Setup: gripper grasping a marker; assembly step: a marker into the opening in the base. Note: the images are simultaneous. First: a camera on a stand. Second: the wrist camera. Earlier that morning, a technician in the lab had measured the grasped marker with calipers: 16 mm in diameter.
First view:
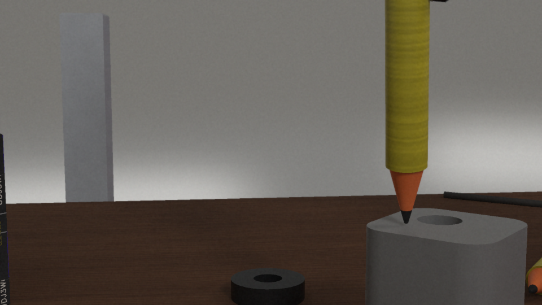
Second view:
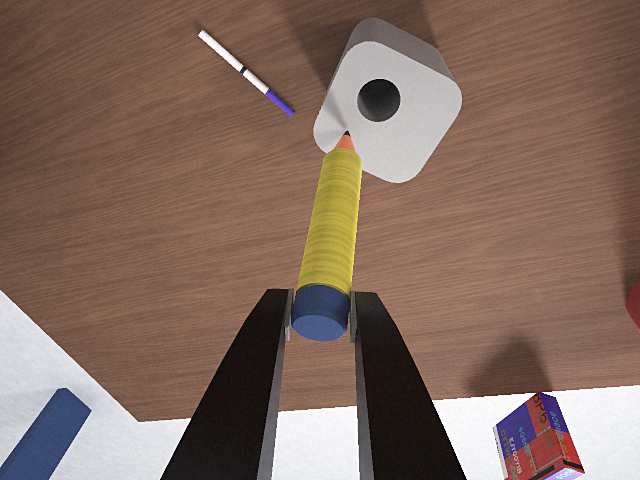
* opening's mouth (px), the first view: [439, 220]
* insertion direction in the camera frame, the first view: [0.00, 0.99, 0.14]
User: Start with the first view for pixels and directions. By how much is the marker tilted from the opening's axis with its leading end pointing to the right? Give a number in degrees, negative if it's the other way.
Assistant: 1
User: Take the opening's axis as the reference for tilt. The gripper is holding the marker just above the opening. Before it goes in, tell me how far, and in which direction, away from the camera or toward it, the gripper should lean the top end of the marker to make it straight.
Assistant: 11 degrees, away from the camera
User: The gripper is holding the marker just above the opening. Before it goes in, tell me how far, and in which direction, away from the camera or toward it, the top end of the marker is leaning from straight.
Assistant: 11 degrees, toward the camera
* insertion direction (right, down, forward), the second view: [0.13, -0.58, 0.80]
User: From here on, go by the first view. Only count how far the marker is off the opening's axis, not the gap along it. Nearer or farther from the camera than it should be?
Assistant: nearer
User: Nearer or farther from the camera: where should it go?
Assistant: farther
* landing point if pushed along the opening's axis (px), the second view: [347, 131]
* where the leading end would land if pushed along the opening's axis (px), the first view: [406, 225]
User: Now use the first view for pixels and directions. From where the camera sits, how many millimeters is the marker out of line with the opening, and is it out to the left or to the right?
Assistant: 13.0 mm, to the left
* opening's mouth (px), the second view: [378, 101]
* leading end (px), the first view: [406, 222]
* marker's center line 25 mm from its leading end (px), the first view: [406, 162]
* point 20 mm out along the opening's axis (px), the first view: [441, 171]
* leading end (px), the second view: [347, 132]
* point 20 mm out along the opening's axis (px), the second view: [378, 117]
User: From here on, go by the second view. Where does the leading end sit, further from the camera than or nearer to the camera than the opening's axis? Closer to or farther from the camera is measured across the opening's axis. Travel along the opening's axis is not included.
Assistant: further
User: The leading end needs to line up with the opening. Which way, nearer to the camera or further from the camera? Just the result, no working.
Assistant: nearer
